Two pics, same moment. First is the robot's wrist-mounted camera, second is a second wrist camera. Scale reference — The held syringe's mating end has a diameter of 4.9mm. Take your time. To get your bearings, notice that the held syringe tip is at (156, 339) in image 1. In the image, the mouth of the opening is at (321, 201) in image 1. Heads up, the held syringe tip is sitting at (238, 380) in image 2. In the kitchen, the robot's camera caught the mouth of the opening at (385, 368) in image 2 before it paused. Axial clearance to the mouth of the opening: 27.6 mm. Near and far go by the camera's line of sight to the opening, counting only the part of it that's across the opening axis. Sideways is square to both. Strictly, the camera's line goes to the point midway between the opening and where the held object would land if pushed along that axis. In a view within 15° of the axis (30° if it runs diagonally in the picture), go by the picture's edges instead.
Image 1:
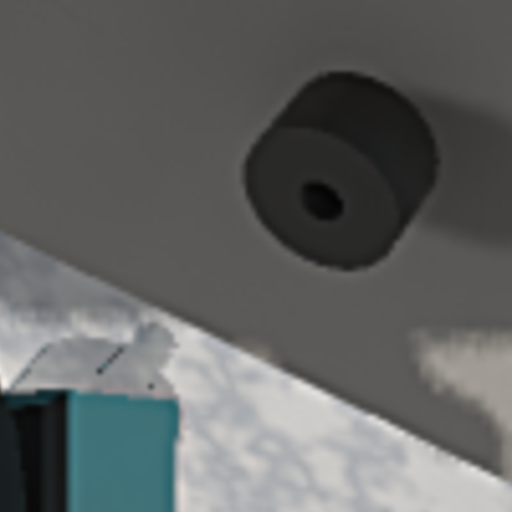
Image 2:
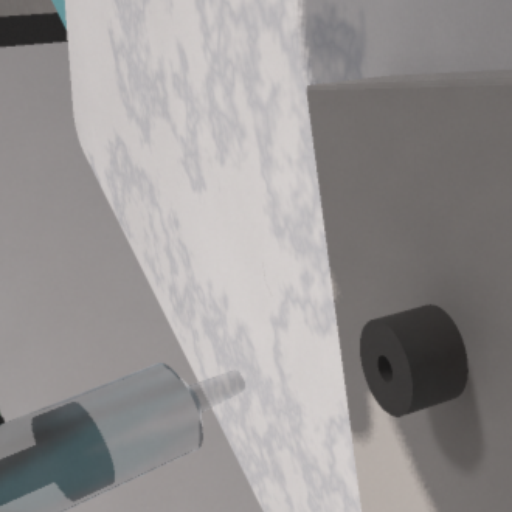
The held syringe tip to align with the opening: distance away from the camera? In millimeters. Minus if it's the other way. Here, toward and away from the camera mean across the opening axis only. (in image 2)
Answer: 0.6
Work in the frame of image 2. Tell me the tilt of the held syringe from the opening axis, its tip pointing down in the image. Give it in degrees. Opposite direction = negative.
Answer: -7
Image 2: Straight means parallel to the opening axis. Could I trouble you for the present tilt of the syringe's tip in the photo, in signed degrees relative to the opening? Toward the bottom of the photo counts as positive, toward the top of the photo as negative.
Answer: -7°
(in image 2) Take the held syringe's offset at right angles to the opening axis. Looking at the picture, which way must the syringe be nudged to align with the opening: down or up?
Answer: Down
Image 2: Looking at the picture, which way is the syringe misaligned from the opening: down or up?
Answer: Up
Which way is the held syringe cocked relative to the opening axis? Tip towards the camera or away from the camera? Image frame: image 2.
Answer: away
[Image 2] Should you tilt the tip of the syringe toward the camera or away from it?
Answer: toward
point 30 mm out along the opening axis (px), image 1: (195, 369)
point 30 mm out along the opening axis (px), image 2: (233, 414)
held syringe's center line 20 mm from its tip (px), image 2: (130, 426)
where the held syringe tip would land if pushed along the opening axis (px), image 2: (378, 340)
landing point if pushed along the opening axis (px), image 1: (276, 189)
